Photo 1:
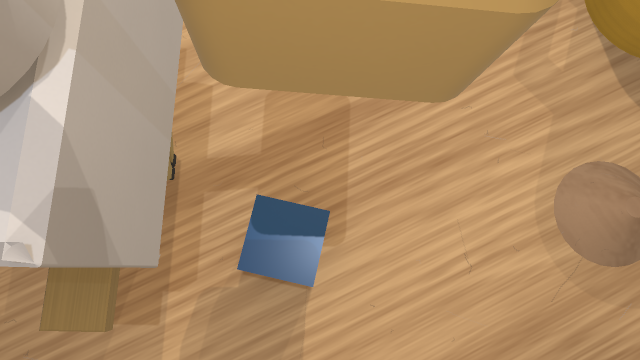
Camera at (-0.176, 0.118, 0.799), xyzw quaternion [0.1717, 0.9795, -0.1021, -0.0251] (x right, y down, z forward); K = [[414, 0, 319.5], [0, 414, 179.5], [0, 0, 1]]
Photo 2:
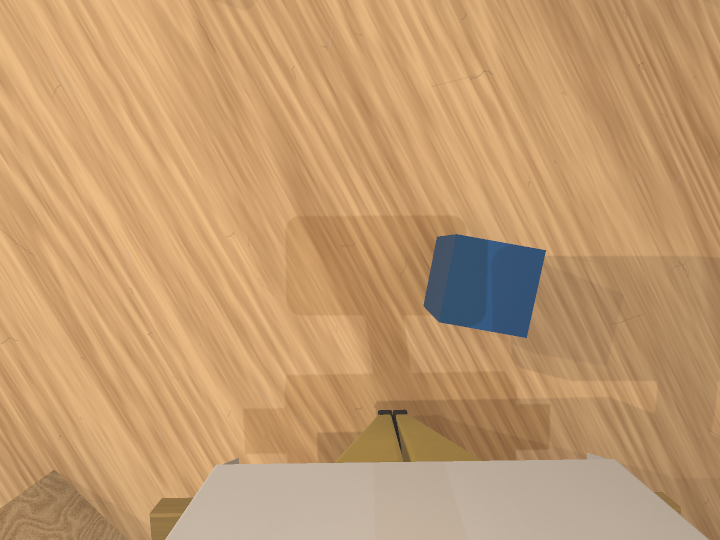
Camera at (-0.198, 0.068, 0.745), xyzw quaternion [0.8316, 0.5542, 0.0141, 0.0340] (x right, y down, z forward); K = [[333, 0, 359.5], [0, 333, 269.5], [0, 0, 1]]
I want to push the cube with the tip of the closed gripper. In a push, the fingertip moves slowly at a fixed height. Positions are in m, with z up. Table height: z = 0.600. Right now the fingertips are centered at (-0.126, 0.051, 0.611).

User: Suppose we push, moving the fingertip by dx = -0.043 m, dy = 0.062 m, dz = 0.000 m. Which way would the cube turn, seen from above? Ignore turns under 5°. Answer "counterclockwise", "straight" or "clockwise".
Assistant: counterclockwise

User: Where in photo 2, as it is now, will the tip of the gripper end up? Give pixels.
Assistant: (494, 271)

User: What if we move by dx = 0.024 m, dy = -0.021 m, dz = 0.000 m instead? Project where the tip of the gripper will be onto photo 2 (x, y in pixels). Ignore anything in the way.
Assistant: (369, 489)
